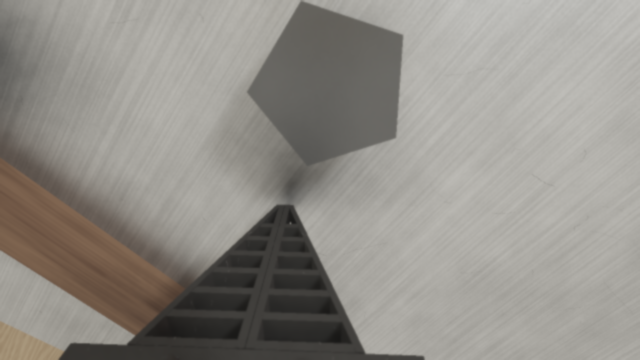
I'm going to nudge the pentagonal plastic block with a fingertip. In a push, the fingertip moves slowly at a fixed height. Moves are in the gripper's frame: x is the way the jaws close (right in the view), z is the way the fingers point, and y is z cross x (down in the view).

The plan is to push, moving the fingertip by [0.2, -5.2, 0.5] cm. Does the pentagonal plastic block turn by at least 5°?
Yes

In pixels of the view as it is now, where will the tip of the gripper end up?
[284, 99]

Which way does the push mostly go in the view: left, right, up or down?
up

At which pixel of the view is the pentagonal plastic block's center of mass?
[330, 83]

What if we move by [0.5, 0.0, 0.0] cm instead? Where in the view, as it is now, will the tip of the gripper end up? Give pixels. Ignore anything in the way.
[295, 211]

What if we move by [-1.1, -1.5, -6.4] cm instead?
[216, 294]

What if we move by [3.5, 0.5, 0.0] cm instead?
[357, 222]

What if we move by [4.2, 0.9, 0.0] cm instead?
[372, 229]

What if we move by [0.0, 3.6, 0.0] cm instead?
[288, 268]
